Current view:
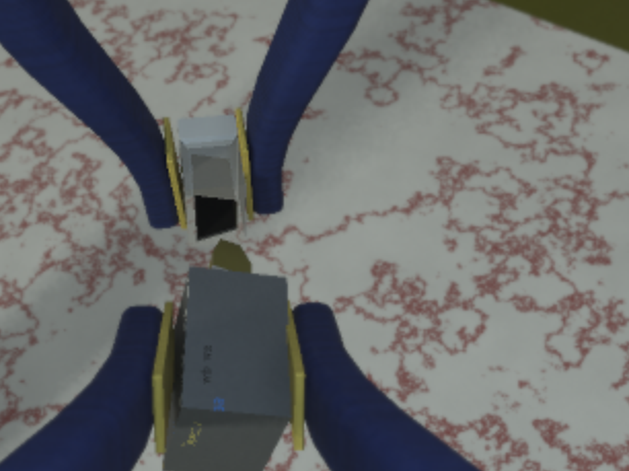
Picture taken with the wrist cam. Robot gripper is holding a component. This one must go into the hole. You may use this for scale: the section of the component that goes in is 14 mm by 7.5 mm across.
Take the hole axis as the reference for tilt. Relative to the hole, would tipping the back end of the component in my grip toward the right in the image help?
Yes
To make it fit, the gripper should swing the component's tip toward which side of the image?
Left
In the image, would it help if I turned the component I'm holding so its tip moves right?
No
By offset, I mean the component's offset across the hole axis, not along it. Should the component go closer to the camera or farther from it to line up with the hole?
Farther
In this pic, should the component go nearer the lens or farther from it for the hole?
Farther
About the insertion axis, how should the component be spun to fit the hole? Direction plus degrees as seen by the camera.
CCW 11°
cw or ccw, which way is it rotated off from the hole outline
cw
